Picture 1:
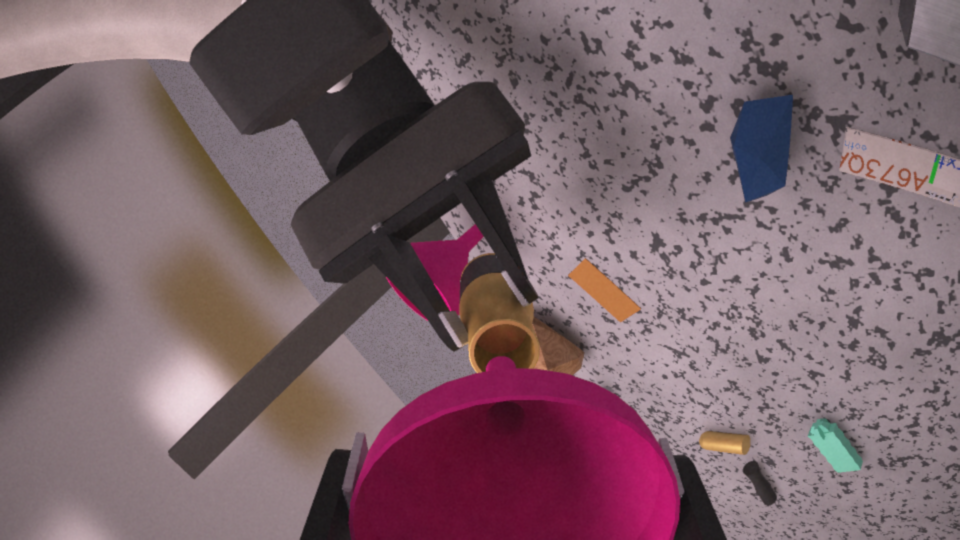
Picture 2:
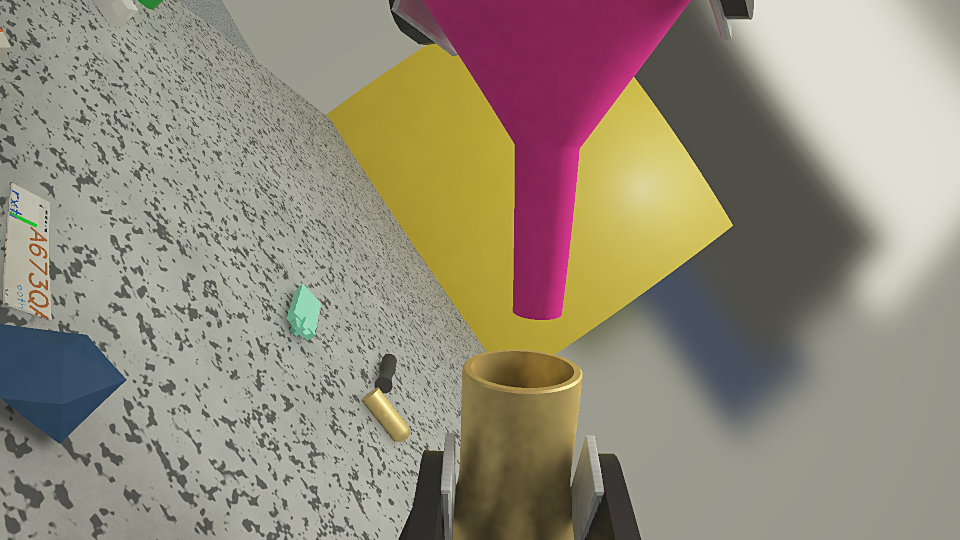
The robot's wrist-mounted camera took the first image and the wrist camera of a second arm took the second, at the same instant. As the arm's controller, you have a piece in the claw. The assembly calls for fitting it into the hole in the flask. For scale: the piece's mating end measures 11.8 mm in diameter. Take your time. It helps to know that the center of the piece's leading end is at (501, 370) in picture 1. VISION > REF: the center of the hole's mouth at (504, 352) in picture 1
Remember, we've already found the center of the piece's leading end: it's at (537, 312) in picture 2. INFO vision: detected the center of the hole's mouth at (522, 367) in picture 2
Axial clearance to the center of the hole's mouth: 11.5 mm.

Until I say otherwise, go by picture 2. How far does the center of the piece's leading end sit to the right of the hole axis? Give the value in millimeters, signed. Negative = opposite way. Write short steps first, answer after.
Tip at (537, 312), hole at (522, 367)
Gap along the axis ≈ 11.5 mm
Pushed straight in, it lands at (533, 368)
Its miss has a component of 10.7 px to the right
Scale that way ≈ 5.06 px/mm
Offset = 10.7 / 5.06 = 2.1 mm
Final answer: 2.1
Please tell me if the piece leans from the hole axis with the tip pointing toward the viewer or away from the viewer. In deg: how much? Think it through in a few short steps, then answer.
If it were straight, the piece would be seen about 76° from end-on
It's seen about 73° from end-on
Its back end leans 76 - 73 = 3° toward the viewer, so its tip points away from the viewer
Final answer: Away, 3 degrees
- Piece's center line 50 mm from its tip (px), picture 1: (509, 459)
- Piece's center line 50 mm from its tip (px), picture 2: (551, 46)
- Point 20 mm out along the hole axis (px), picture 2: (528, 267)
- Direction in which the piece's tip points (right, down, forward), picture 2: [-0.04, 0.98, 0.22]
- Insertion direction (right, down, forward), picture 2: [-0.04, 0.99, 0.16]
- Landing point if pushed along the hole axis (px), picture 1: (498, 355)
